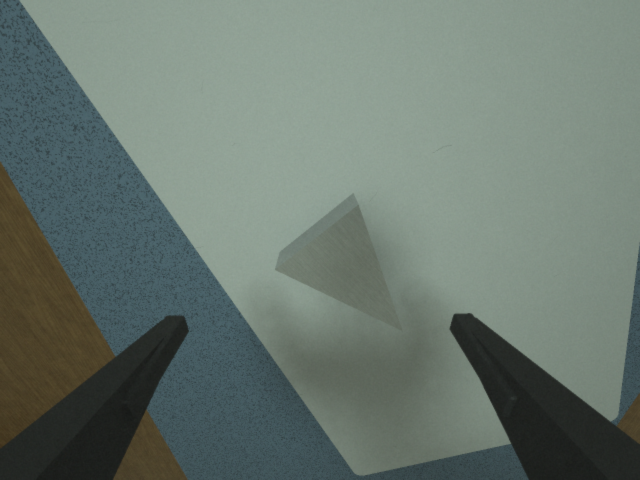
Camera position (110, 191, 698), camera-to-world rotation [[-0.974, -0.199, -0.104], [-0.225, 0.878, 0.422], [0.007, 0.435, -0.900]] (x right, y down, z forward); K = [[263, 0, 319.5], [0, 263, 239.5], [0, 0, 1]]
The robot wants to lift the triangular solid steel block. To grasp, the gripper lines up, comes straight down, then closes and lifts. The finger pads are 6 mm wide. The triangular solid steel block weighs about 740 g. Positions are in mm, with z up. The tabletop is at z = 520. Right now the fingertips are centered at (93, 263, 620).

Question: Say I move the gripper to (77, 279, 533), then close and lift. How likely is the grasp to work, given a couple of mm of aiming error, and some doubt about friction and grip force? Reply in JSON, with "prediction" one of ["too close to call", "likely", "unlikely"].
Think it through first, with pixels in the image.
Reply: Open fingertips: (264, 257) and (407, 256)
Their height above the table: 13 mm
Way in: clear.
The fingers overlap it by 12 mm from their tips.
Width at the pads: 72 mm
Once gripped, the pads press on it about 10° from head-on.
Weight: about 740 g
Center of mass: (345, 264), 16 mm horizontally from the middle of where it's gripped
The pads can hold that.
Answer: {"prediction": "likely"}

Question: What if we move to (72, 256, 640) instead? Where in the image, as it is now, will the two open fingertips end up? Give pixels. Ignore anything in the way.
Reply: (227, 366) and (549, 363)

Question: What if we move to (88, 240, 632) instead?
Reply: (188, 301) and (515, 299)
